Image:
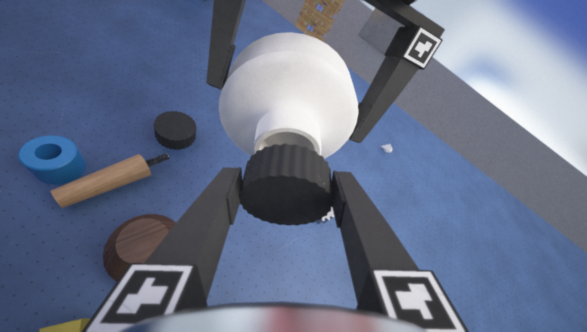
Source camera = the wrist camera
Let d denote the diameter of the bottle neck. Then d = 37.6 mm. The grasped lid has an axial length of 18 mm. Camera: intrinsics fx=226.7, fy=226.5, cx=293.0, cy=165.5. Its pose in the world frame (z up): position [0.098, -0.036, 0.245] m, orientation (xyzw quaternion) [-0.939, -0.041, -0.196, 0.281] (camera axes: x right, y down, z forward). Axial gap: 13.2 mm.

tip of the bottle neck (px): (287, 153)
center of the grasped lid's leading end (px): (288, 174)
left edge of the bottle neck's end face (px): (254, 151)
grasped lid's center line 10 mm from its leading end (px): (286, 190)
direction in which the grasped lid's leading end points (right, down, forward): [0.05, -0.76, 0.65]
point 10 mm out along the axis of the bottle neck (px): (286, 166)
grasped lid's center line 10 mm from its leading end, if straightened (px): (287, 190)
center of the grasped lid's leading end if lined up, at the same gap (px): (286, 171)
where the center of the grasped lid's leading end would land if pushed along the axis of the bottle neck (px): (288, 155)

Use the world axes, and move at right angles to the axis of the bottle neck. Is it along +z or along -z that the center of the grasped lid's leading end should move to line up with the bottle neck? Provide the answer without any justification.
+z

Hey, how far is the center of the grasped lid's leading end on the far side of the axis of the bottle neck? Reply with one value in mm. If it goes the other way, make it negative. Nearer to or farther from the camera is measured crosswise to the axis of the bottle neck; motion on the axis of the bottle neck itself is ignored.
2.1

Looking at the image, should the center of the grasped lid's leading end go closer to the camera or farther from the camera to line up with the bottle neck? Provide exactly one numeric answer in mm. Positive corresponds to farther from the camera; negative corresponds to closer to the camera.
-2.1

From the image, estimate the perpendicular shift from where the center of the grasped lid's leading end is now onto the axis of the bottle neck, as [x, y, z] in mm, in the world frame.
[-1.6, 0.3, 1.6]

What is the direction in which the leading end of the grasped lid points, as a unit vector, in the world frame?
[0.13, 0.99, -0.09]

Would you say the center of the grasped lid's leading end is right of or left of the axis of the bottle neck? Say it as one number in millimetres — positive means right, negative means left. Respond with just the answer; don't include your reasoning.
0.9

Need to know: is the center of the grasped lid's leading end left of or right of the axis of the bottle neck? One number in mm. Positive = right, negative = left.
0.9

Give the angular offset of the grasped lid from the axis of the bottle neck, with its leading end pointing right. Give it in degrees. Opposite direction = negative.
2

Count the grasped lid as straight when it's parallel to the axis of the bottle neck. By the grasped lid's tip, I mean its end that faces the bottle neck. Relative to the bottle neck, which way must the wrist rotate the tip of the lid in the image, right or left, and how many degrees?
Left, 2 degrees
